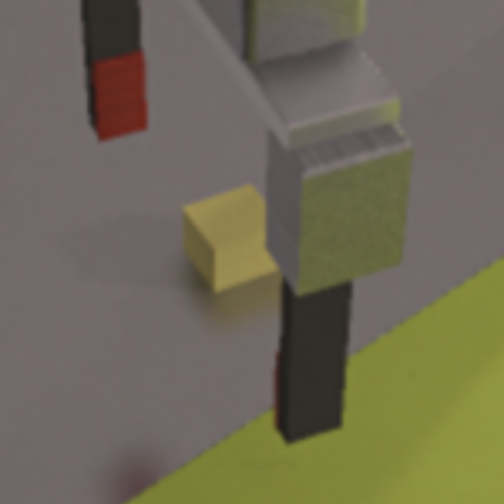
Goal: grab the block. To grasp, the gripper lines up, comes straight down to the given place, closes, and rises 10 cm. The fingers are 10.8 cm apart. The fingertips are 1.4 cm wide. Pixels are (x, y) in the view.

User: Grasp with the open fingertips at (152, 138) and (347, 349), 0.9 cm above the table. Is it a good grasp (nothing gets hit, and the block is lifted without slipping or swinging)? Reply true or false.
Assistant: true
